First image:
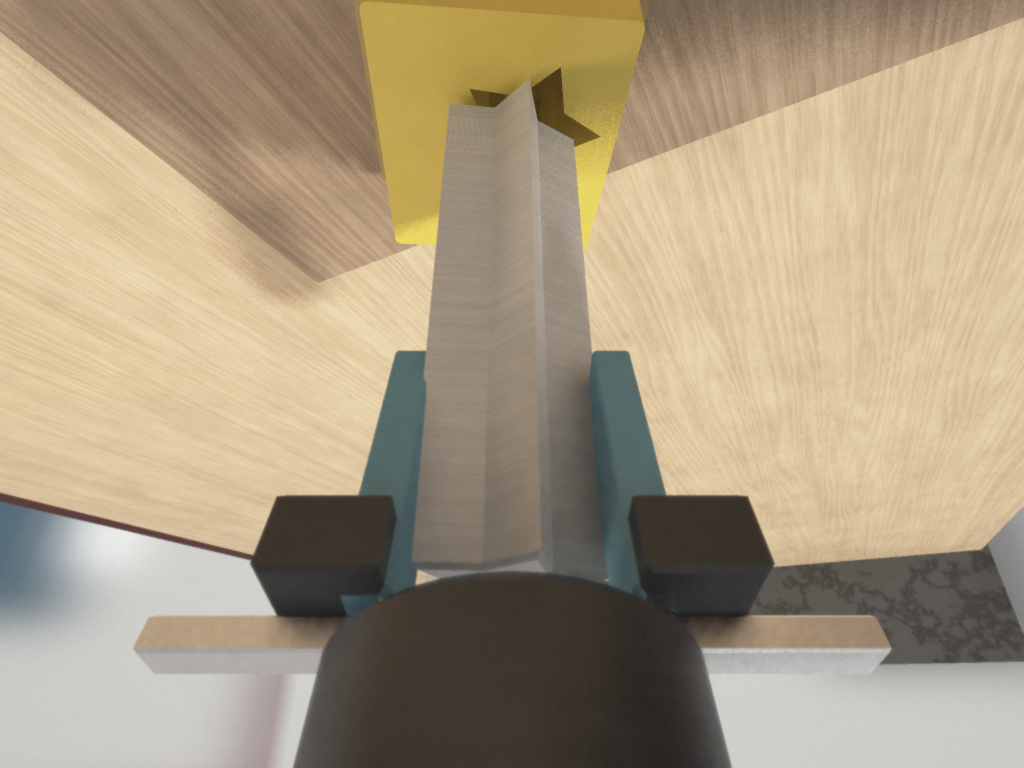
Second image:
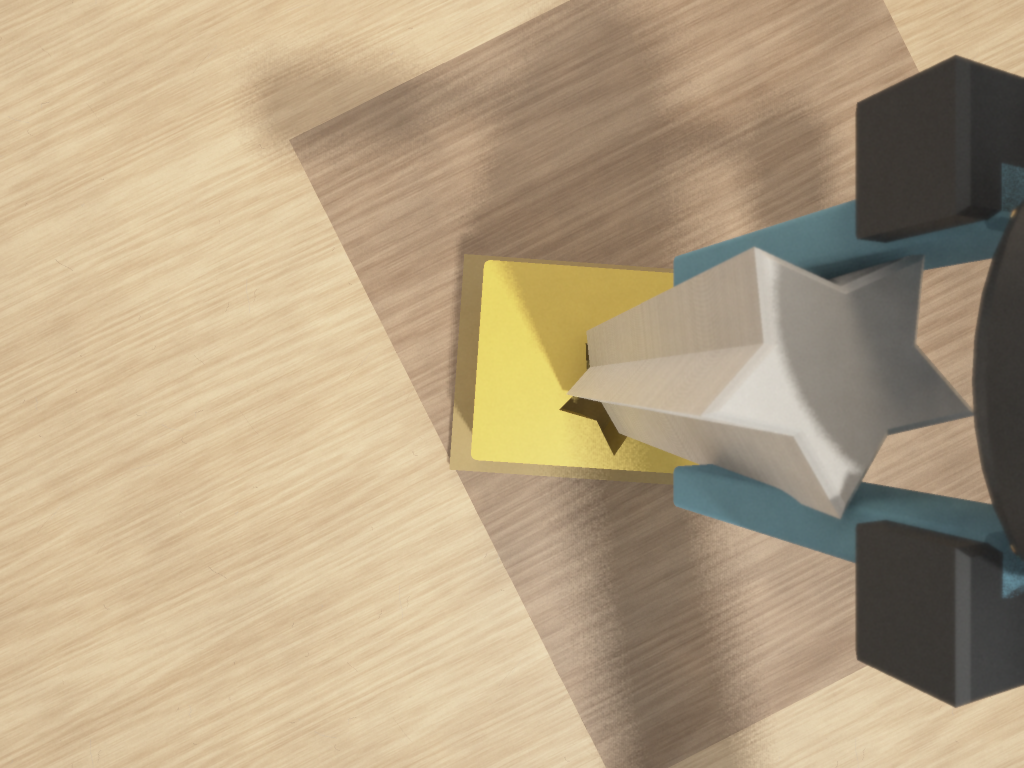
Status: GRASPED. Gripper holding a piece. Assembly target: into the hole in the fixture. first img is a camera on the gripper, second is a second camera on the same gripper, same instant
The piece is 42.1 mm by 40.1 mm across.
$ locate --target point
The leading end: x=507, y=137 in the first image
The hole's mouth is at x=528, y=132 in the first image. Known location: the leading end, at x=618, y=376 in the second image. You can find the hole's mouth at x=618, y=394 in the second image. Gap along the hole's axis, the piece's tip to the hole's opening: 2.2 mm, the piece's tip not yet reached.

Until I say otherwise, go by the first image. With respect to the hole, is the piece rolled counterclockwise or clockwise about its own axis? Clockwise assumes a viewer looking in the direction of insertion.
counterclockwise
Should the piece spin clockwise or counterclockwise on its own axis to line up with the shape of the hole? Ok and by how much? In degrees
clockwise, 4°
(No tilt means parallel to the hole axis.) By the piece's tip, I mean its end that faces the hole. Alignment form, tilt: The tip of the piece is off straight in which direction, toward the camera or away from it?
The tip is off straight by 2° away from the camera.
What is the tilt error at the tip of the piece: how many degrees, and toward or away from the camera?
2° away from the camera
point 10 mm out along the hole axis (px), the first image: x=528, y=152
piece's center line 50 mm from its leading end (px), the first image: x=506, y=248
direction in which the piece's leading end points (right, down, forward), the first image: [0.00, -0.86, 0.52]
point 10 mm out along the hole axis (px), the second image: x=623, y=395
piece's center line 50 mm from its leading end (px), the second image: x=656, y=375
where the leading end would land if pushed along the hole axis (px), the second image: x=617, y=376
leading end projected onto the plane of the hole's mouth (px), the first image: x=507, y=133
